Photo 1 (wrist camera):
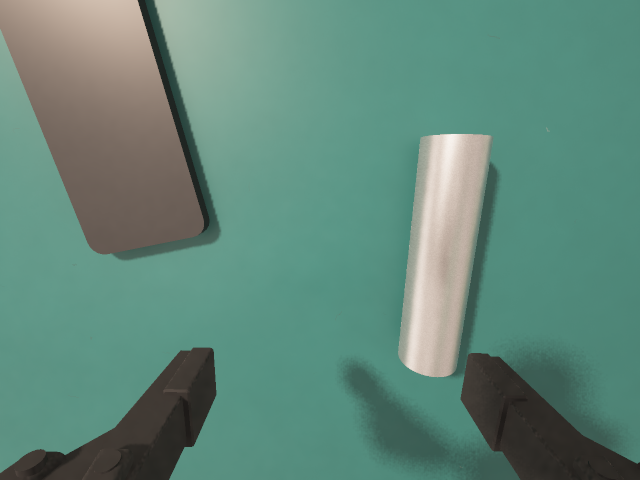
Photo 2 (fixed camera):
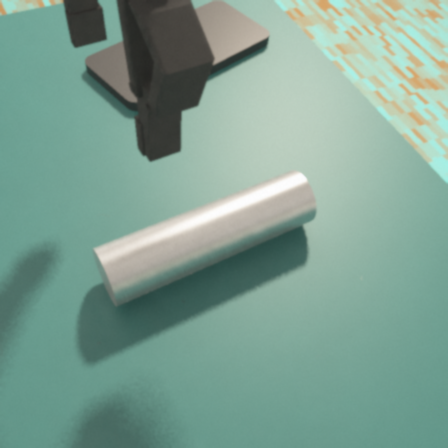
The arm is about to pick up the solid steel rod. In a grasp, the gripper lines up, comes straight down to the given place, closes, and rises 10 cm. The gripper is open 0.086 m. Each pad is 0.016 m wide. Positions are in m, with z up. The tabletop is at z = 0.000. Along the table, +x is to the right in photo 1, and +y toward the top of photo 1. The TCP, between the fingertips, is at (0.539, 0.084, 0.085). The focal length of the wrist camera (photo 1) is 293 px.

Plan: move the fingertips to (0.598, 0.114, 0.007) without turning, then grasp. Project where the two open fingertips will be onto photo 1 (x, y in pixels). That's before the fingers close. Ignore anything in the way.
(357, 235) and (504, 239)

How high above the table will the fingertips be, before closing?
0.007 m

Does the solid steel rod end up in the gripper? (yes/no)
yes

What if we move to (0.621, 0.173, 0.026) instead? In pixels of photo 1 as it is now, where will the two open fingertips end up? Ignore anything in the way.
(416, 122) and (596, 128)

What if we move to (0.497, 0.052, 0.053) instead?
(155, 384) and (335, 387)

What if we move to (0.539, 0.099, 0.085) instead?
(211, 333) and (468, 338)

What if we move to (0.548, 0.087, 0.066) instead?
(253, 334) and (463, 338)
